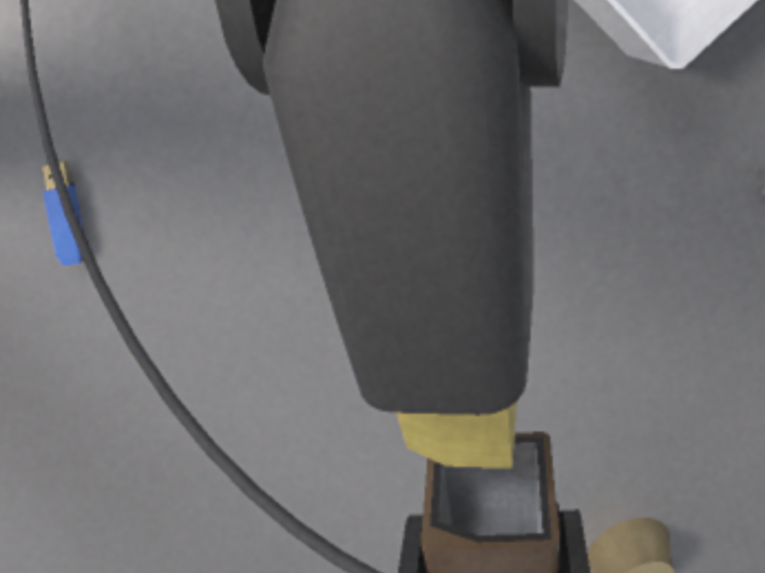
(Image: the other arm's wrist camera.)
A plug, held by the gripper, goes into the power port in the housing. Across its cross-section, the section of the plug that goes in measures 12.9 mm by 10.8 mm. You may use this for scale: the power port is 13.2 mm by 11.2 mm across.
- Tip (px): (464, 415)
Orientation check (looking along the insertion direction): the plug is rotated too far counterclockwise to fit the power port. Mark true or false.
False
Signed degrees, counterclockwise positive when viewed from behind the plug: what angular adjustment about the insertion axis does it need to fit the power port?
+6
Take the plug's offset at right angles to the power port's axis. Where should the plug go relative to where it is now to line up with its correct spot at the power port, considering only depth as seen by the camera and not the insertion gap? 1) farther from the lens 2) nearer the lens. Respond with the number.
2
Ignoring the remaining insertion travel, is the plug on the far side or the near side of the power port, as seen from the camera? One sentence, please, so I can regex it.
It is on the far side.
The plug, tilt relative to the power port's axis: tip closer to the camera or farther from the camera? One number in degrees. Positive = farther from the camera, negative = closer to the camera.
9
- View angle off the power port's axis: 39 degrees
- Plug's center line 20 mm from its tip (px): (441, 267)
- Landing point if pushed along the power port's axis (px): (470, 475)
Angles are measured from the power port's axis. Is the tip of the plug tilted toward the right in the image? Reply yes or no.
yes
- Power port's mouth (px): (489, 487)
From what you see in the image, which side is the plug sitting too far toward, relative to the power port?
The left
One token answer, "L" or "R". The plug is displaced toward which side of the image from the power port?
L
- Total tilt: 9 degrees
